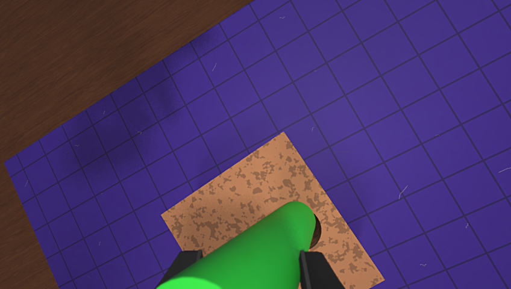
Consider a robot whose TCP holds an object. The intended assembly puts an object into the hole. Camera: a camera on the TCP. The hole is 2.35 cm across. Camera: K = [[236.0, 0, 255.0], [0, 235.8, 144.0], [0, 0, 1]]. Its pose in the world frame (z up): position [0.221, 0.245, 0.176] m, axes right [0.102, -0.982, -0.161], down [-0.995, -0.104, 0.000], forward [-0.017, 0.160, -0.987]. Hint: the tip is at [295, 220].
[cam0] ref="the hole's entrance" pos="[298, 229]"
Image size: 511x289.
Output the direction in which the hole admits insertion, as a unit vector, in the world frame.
[0.00, 0.00, -1.00]
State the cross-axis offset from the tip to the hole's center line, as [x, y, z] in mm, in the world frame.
[-4.9, -2.0, 0.0]
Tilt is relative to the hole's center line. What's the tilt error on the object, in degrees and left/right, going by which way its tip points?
7.8° right
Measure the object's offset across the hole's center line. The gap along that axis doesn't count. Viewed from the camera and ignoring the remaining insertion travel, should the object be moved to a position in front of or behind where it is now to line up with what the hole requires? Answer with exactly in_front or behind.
behind
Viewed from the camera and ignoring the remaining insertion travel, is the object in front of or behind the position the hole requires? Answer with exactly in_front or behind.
in_front
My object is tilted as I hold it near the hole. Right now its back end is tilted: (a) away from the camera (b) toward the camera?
b
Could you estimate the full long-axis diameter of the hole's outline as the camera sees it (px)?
46 px
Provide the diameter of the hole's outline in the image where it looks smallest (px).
43 px
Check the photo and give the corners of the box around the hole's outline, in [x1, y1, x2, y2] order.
[276, 207, 321, 251]
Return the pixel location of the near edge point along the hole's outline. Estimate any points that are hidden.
[297, 206]
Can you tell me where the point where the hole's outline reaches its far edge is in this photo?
[299, 251]
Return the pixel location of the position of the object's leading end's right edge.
[315, 221]
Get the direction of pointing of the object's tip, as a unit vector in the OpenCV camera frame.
[0.30, 0.12, 0.95]
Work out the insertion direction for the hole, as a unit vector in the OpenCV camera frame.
[0.16, 0.00, 0.99]
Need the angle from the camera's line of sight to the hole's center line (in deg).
19.5°
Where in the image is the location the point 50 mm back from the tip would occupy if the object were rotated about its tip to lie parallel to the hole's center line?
[297, 271]
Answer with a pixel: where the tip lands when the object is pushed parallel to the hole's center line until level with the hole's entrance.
[295, 219]
